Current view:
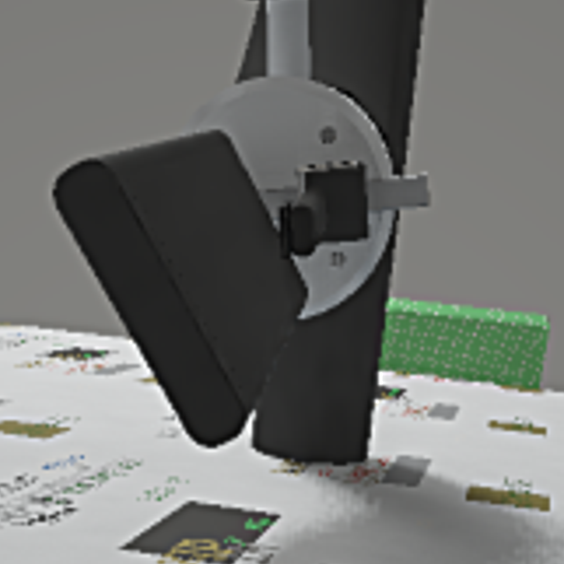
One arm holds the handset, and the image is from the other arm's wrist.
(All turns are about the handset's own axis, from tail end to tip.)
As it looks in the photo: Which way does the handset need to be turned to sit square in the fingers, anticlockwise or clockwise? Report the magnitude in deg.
Clockwise, 23 degrees

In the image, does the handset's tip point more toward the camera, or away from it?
Toward

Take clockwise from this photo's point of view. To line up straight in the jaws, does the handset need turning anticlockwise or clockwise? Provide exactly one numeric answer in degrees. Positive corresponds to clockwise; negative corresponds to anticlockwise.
+23

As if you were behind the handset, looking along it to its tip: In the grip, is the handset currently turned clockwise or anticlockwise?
Clockwise
